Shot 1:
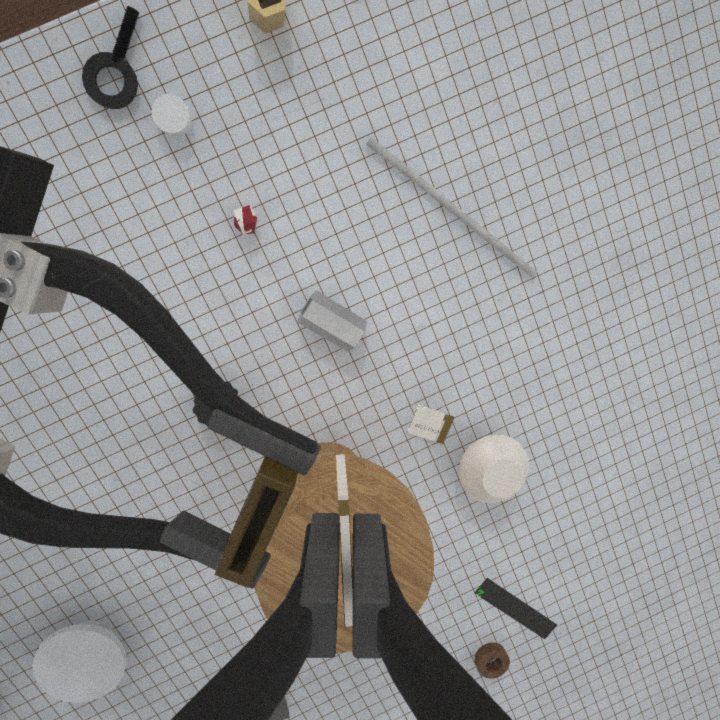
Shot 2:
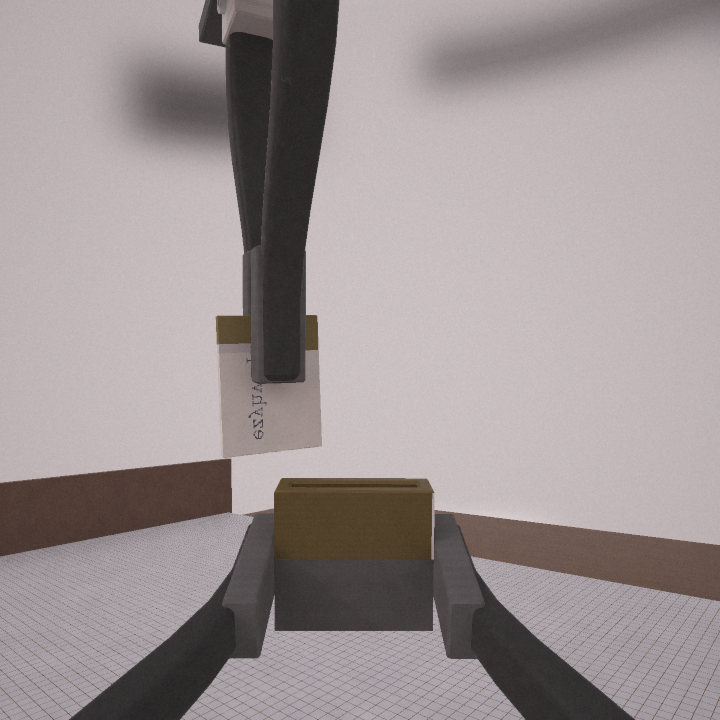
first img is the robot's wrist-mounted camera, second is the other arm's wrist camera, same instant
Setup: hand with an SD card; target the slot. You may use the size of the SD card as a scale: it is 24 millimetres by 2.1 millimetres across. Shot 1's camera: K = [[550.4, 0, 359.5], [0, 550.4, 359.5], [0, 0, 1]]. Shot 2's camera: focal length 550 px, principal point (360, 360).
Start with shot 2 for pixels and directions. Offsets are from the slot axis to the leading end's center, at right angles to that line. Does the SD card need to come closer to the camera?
Yes.
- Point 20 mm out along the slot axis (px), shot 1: (238, 579)
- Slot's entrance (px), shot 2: (354, 483)
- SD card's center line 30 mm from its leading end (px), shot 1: (346, 566)
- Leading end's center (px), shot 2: (273, 451)
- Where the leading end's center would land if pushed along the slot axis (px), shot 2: (273, 463)
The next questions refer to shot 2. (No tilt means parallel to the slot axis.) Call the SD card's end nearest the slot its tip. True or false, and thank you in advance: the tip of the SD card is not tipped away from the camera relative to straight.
True
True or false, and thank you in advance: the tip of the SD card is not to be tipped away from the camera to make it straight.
False
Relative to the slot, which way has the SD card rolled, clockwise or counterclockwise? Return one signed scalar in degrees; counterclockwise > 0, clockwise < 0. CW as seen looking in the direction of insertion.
27
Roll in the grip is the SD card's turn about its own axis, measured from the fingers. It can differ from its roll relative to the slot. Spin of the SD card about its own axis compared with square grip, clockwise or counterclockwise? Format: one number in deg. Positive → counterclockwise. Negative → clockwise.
3
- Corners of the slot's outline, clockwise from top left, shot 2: (292, 481), (416, 481), (418, 486), (290, 486)
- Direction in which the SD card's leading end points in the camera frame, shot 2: [0.03, 1.00, 0.02]
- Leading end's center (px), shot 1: (342, 499)
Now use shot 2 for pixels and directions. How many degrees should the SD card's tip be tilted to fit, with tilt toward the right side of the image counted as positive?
-2°
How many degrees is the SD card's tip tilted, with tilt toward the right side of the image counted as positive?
2°
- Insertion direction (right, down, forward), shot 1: [-0.02, -0.21, 0.98]
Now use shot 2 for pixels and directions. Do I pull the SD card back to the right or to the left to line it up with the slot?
right
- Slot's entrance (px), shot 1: (253, 532)
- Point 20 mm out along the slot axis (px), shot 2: (355, 387)
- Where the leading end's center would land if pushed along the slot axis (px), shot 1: (342, 494)
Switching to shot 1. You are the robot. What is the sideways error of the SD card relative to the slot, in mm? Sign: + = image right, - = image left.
+20.6 mm
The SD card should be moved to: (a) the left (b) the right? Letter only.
a
